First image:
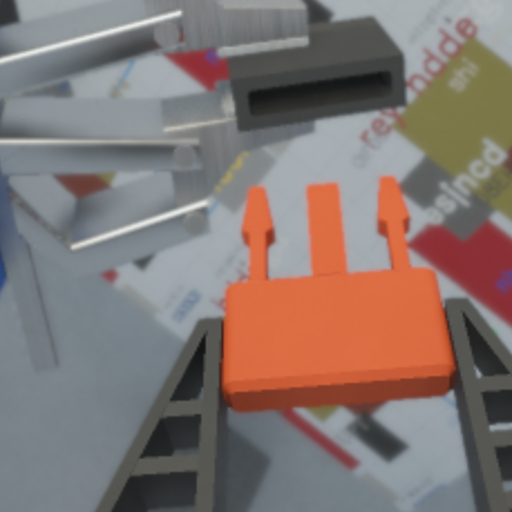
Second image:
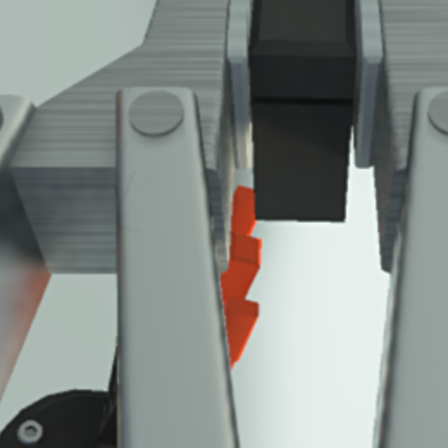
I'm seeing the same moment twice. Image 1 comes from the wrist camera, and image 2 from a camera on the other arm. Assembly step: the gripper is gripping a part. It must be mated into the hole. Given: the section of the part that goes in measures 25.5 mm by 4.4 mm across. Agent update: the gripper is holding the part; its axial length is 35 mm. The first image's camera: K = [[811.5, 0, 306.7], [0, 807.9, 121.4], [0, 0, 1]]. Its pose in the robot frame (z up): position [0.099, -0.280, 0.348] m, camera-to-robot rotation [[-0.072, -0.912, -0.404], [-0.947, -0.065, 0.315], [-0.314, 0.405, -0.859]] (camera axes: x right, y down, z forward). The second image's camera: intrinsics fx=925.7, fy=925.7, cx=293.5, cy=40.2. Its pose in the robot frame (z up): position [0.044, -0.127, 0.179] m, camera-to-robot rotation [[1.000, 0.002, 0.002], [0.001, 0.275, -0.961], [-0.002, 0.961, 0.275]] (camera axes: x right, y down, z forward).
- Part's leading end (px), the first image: (322, 190)
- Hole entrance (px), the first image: (321, 93)
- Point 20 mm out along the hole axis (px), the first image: (341, 139)
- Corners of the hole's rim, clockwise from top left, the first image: (246, 91), (391, 69), (393, 95), (250, 117)
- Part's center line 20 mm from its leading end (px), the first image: (331, 296)
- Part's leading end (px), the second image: (247, 246)
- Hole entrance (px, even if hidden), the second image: (303, 119)
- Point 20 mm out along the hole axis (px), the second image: (302, 216)
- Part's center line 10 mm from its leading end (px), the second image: (226, 291)
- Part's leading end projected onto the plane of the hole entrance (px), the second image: (241, 142)
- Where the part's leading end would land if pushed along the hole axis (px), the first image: (303, 134)
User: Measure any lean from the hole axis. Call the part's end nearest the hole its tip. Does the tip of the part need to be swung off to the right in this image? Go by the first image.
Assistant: No.
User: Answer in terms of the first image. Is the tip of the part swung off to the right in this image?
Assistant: Yes.
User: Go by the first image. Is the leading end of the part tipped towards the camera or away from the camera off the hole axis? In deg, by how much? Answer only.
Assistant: 16.8° towards
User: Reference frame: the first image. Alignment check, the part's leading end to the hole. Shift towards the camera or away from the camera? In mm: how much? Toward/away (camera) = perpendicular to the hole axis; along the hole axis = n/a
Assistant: 6 mm towards
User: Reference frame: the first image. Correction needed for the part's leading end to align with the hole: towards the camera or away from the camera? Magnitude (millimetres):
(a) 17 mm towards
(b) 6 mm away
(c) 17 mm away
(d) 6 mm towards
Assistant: d
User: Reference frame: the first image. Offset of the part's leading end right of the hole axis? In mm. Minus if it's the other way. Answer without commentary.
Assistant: -6
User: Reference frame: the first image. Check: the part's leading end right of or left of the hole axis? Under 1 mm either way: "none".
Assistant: Left
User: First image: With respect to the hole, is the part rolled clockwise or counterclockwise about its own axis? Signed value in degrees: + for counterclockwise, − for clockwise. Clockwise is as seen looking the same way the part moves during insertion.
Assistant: 0.0
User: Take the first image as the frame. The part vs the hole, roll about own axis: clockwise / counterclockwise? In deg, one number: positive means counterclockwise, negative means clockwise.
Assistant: 0.0
